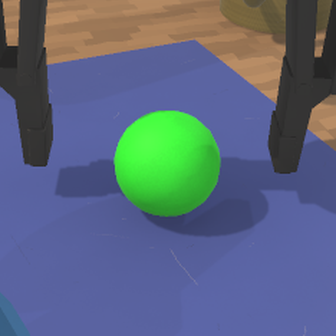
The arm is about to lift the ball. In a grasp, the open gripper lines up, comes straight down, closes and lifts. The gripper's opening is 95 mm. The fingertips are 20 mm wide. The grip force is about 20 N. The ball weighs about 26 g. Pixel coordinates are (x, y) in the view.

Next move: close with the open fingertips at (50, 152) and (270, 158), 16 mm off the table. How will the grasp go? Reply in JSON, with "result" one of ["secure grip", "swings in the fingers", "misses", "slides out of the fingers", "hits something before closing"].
{"result": "secure grip"}
